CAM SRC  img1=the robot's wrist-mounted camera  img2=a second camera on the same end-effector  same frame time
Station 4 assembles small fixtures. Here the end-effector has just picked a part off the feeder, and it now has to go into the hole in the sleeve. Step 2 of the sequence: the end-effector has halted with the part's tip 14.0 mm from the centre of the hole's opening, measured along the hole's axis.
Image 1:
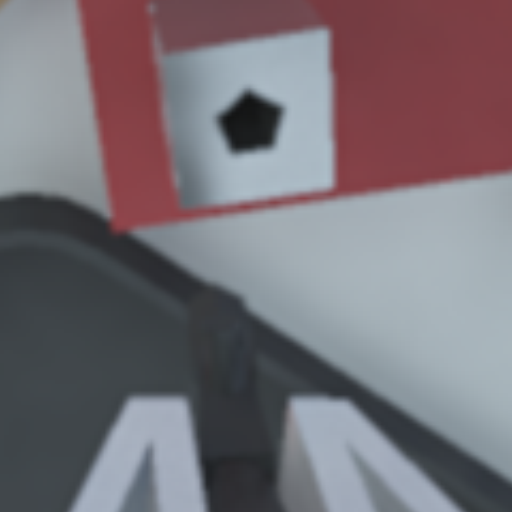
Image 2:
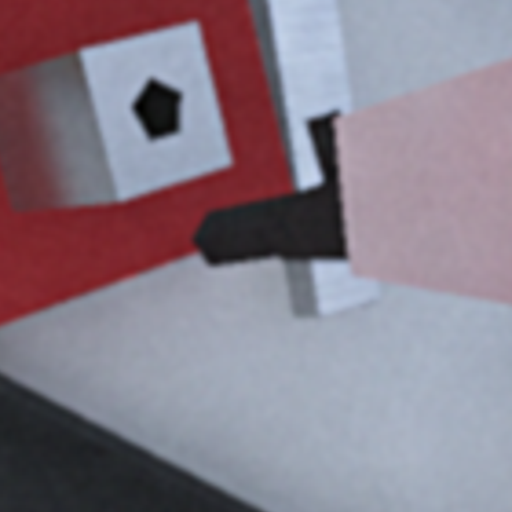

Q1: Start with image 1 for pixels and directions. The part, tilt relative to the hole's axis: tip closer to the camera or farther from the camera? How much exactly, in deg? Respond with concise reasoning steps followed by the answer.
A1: Tip at (216, 308)
30 mm back along its center line: (234, 454)
If it were straight, that would be at (253, 474)
The difference has a component of 23.4 px closer to the camera
At about 8.98 px/mm, that's 23.4 / 8.98 = 2.6 mm
Its back end leans asin(2.6 / 30) = 5° that way, so its tip points farther from the camera
Answer: Farther, 5°
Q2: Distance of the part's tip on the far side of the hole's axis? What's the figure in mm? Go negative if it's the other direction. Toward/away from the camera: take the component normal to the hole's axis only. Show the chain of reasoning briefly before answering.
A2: Image 1: tip at (216, 308), hole at (250, 124)
Image 2: tip at (214, 239), hole at (158, 109)
Let g be the gap along the axis, d the offset away from image 1's camera, and s the offset to the right in image 1
s ≈ -9.5 mm
In image 1 it looks 17.1 mm out along the axis: 0.36 g + 0.93 d + 0.1 s = 17.1
In image 2 it looks 3.3 mm out along the axis: 0.58 g + 0.19 d + 0.79 s = 3.3
Solving: g = 14.1 mm, d = 14.0 mm
Answer: +14.0
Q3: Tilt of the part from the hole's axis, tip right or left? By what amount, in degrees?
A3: Right, 2°
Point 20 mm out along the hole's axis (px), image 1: (278, 193)
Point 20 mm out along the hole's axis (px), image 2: (260, 88)
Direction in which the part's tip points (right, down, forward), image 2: [-0.50, 0.06, 0.87]
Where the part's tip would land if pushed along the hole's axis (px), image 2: (146, 243)
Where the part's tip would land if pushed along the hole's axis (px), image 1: (203, 252)
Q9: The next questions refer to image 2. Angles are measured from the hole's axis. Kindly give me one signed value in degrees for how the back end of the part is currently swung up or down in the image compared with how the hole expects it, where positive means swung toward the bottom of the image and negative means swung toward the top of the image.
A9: -4°
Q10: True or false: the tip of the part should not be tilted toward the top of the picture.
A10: False
